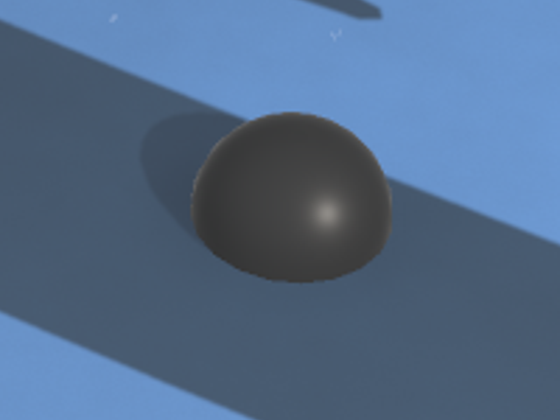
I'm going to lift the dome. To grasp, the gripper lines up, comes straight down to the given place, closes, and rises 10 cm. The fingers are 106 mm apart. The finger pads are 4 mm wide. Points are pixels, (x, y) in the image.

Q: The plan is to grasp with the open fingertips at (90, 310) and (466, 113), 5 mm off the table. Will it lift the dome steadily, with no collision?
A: Yes
